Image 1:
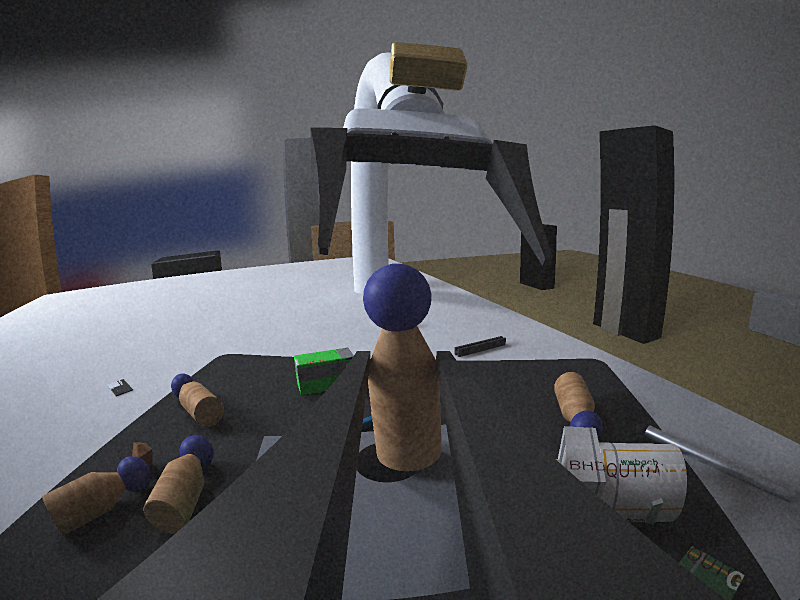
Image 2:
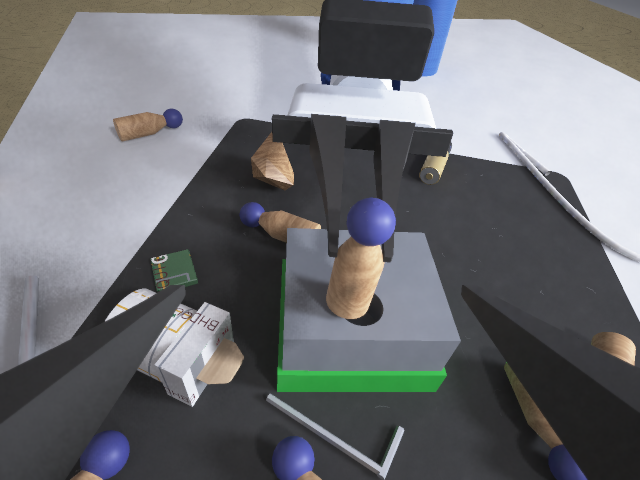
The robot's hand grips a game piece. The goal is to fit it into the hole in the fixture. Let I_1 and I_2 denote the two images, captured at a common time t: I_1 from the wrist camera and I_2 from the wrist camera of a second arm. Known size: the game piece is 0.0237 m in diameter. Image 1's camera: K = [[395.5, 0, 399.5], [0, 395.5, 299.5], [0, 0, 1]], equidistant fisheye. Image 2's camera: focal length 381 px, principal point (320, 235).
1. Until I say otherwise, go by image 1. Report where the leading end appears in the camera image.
(409, 452)
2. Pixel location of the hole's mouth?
(388, 460)
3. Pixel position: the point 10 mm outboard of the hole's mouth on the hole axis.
(387, 438)
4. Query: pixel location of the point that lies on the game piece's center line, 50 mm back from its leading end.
(399, 322)
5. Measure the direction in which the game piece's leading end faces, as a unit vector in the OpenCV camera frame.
[0.07, 0.97, 0.25]
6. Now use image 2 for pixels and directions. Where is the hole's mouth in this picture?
(360, 306)
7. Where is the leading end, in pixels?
(347, 300)
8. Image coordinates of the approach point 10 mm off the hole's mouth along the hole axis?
(363, 295)
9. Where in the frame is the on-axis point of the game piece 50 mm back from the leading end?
(366, 235)
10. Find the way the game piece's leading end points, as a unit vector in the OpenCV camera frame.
[-0.13, 0.71, 0.69]
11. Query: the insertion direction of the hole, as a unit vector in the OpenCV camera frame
[-0.09, 0.72, 0.69]
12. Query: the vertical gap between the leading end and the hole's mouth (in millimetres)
3.6 mm
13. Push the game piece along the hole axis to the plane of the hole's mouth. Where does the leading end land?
(346, 304)
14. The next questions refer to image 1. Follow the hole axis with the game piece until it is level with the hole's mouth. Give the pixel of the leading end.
(409, 459)
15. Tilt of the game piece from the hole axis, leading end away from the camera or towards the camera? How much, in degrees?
0 degrees
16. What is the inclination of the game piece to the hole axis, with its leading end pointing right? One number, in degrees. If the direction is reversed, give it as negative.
2
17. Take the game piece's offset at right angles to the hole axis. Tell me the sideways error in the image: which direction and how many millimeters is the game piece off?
Right, 7.8 mm
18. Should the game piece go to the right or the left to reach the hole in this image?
The left
